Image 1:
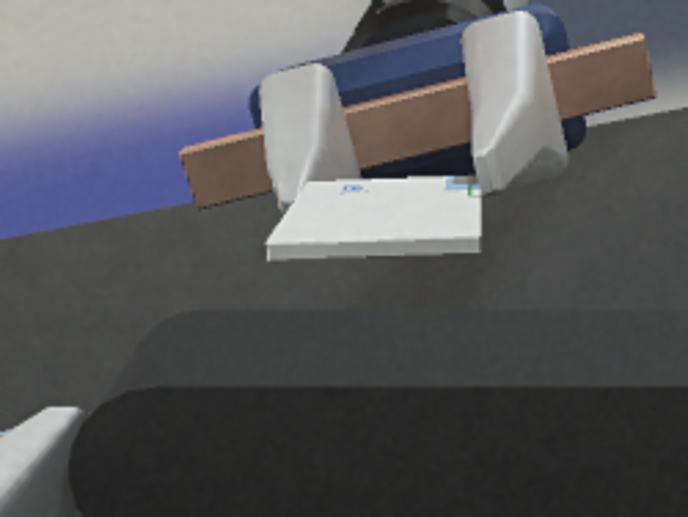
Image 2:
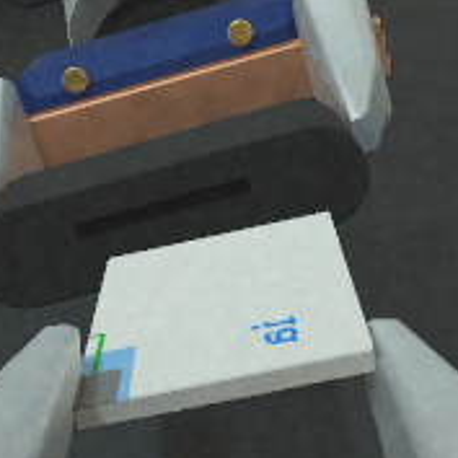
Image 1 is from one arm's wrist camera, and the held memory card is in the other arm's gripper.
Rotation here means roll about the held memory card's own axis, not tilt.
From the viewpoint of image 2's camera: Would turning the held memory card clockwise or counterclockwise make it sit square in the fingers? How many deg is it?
clockwise, 12°
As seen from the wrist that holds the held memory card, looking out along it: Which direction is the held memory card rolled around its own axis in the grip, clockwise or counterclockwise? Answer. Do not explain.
counterclockwise
